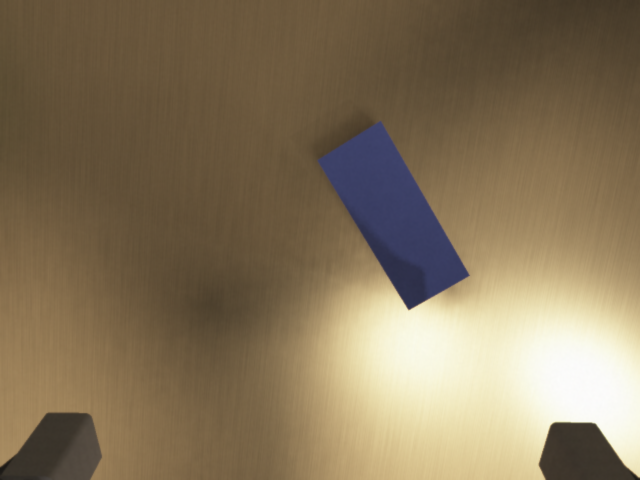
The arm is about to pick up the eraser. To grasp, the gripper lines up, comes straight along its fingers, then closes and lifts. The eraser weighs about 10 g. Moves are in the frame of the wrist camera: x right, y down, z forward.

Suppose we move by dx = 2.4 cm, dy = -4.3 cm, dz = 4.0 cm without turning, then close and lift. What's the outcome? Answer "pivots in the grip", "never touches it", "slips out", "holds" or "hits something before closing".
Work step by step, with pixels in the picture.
Open fingertips: (237, 242) and (559, 247)
Their height above the table: 0.5 cm
Way in: clear.
The fingers overlap it by 0.8 cm from their tips.
Width at the pads: 2.9 cm
Once gripped, the pads press on it head-on.
Weight: about 10 g
Center of mass: (392, 216)
The pads can hold that.
Answer: holds

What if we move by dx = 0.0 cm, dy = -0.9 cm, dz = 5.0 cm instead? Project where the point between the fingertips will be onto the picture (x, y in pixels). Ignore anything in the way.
(319, 346)

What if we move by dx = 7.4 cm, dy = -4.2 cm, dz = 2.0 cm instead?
(599, 248)

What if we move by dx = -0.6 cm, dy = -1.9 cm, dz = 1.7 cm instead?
(296, 338)

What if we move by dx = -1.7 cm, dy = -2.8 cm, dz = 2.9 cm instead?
(260, 298)

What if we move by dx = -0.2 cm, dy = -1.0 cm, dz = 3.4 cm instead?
(314, 357)

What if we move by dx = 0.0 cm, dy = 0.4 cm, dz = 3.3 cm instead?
(319, 403)
